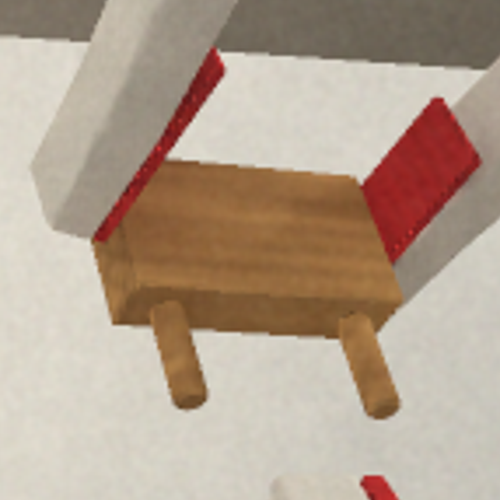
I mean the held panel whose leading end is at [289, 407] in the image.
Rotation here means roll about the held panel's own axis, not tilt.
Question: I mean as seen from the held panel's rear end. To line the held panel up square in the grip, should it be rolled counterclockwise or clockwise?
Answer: counterclockwise
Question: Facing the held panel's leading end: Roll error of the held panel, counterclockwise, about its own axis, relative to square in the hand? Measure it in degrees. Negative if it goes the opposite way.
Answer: 12
